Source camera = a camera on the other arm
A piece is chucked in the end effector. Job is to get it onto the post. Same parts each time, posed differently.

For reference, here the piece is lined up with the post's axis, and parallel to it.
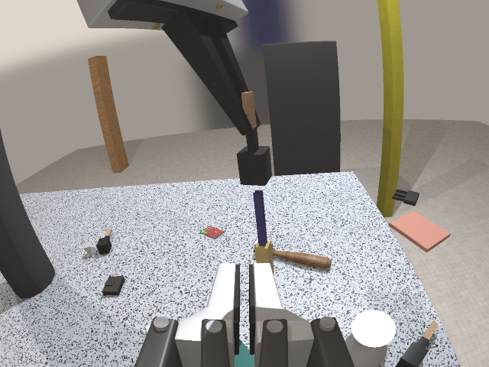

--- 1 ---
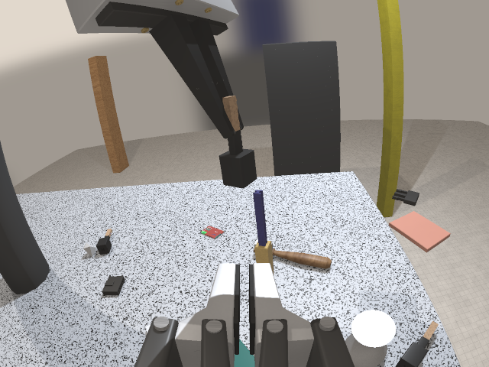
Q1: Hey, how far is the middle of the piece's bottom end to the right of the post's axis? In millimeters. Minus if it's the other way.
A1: -10.7

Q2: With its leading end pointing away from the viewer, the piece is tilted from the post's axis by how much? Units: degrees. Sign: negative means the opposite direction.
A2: 0

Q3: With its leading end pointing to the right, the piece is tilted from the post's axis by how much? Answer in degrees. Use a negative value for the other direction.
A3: 0

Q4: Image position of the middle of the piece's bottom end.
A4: [240, 181]

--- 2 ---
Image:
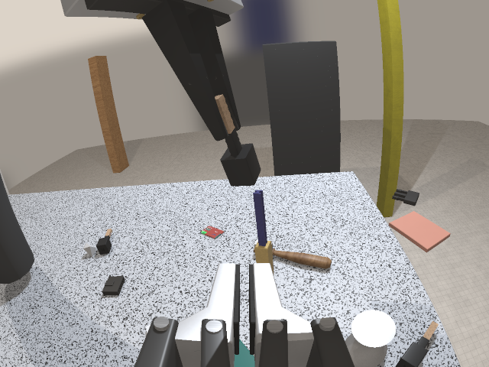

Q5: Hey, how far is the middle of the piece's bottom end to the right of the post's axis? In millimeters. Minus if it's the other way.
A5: -6.5

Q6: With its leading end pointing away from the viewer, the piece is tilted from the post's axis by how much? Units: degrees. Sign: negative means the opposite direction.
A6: 12

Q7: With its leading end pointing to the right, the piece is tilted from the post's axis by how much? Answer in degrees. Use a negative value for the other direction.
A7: 11

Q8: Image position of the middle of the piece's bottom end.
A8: [246, 177]
